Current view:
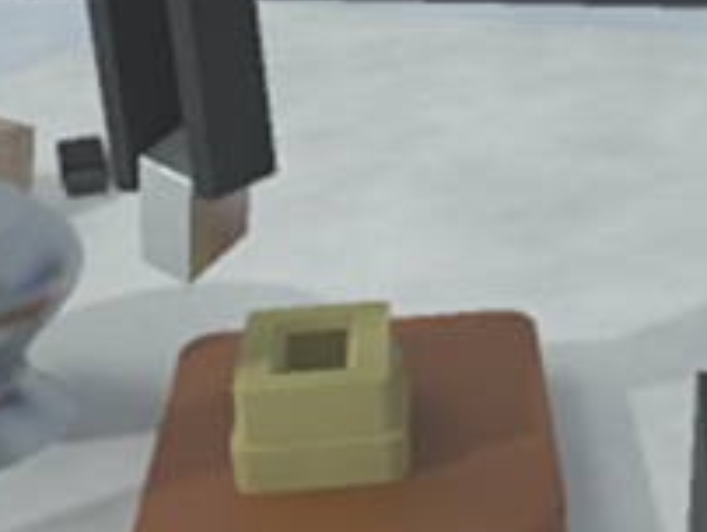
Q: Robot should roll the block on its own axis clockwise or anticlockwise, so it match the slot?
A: anticlockwise
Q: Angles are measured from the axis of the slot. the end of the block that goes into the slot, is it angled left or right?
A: left
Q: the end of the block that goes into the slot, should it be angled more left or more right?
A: right
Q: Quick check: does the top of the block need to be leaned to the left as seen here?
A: Yes.
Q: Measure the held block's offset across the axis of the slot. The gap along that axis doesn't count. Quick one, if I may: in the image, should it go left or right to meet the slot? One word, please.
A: right
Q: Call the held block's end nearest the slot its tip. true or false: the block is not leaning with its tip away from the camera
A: false
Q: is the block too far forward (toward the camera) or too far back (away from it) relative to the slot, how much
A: too far back, 13.4 mm
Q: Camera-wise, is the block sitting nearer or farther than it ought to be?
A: farther
